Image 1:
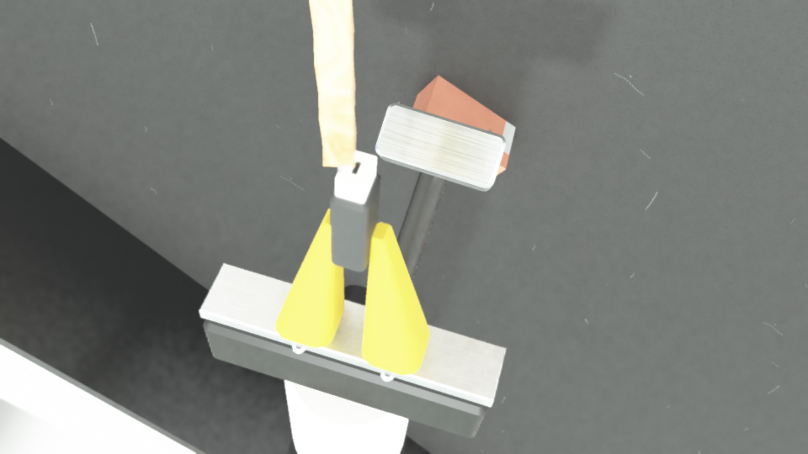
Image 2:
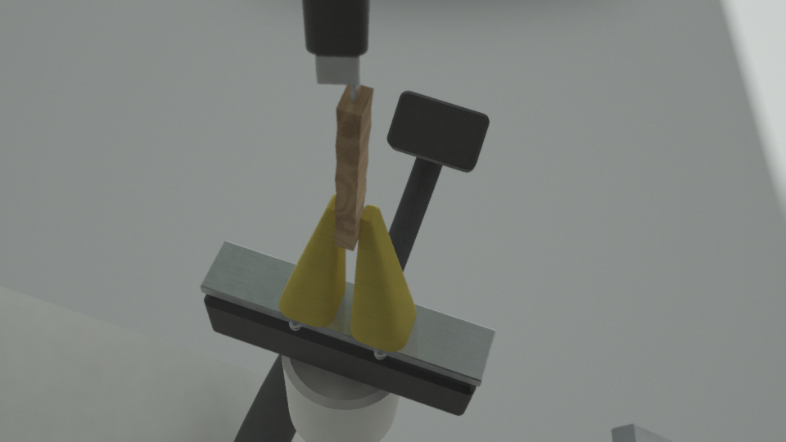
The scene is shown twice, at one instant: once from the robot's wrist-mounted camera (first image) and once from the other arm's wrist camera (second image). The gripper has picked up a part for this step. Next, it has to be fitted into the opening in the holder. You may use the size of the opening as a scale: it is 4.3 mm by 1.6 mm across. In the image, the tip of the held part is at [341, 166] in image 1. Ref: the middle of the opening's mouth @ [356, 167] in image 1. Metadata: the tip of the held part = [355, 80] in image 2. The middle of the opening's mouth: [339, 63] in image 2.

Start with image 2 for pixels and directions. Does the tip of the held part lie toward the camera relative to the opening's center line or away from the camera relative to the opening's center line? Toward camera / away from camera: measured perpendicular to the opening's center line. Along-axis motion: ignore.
Away
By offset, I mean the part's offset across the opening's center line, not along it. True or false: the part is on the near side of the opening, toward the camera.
False
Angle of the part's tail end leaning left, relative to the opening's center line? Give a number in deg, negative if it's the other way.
+2
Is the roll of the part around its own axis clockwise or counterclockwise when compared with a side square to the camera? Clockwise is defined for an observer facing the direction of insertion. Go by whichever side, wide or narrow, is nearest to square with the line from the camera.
Counterclockwise
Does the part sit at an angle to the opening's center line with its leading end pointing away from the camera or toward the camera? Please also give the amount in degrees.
Toward, 1 degree
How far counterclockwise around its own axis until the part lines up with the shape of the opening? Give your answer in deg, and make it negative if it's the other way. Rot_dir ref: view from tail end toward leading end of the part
-17
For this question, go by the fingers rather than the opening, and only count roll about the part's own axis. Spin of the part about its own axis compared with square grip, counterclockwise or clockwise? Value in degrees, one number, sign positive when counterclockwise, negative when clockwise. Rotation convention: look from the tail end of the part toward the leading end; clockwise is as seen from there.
-1
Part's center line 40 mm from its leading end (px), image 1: [333, 24]
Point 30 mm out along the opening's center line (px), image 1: [359, 85]
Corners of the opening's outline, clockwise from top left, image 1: [356, 160], [361, 162], [356, 175], [350, 173]
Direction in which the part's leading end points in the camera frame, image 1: [-0.04, 0.55, 0.83]
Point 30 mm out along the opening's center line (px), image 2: [341, 160]
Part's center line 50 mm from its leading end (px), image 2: [350, 200]
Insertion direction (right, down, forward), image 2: [0.04, -0.54, -0.84]
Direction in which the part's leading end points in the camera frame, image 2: [0.07, -0.53, -0.84]
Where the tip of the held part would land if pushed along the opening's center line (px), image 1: [340, 229]
